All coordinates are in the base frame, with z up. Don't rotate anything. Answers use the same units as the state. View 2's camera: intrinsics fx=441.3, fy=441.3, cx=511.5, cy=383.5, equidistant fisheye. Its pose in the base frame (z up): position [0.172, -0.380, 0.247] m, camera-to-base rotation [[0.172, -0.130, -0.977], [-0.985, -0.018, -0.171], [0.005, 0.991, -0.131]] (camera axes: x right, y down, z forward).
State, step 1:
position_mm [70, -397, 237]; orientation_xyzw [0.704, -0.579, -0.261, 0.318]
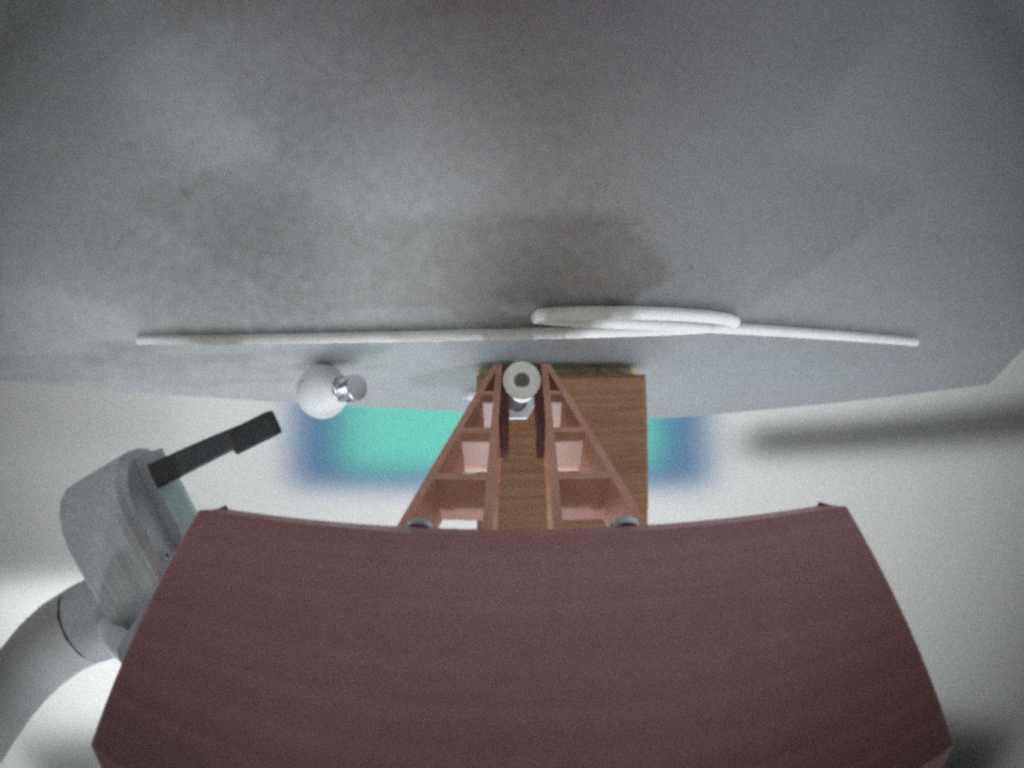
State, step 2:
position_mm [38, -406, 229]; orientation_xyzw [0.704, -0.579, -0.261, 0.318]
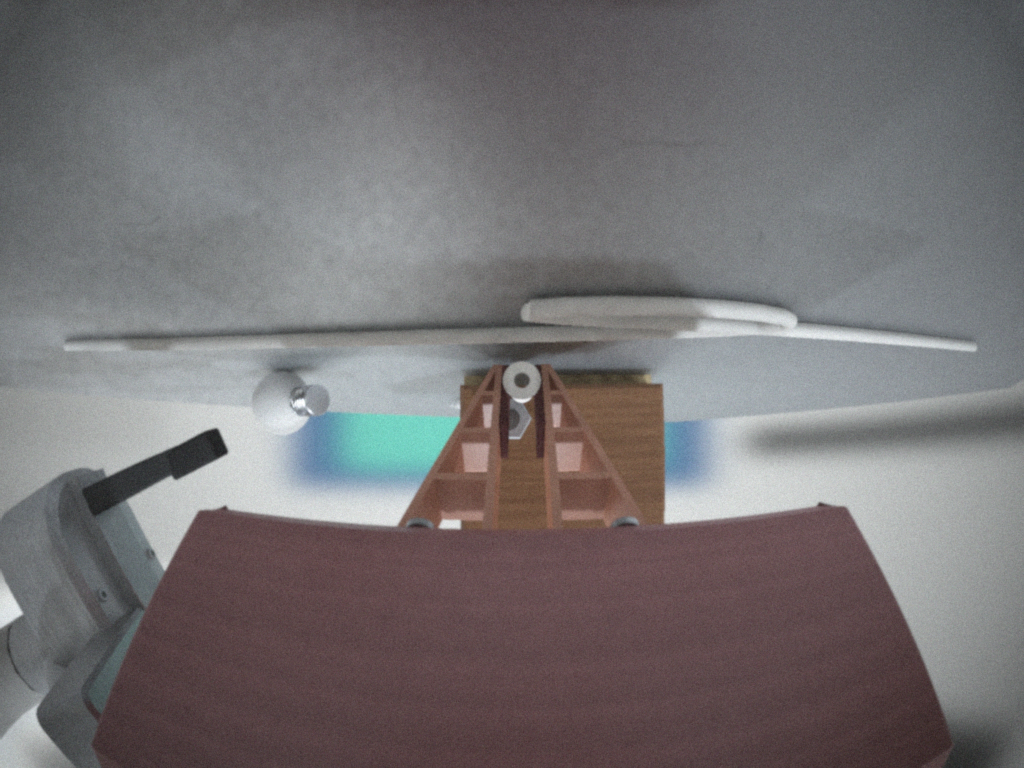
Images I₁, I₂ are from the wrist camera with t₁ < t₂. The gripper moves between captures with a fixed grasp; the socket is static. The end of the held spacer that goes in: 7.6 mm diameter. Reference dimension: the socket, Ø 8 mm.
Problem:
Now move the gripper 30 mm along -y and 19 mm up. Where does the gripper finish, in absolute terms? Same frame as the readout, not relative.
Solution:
[38, -436, 248]
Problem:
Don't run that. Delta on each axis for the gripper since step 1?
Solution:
[-32, -9, -8]
